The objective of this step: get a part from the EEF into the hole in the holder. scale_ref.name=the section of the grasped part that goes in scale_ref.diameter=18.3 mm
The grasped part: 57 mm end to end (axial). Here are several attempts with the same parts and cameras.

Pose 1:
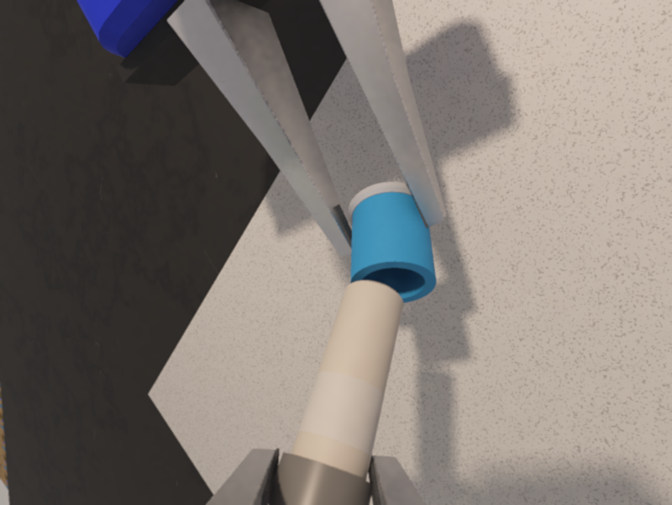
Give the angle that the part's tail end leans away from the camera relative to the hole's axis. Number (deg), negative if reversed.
-3
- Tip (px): (374, 295)
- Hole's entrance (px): (392, 284)
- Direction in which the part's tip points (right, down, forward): [0.29, -0.78, 0.56]

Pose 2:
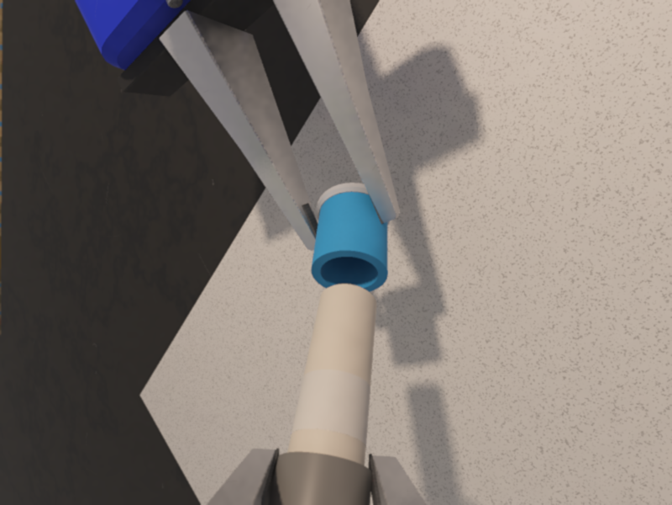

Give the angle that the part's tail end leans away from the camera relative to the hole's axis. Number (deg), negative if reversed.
-5
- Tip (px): (348, 299)
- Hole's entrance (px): (349, 274)
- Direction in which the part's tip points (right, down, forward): [0.14, -0.72, 0.68]
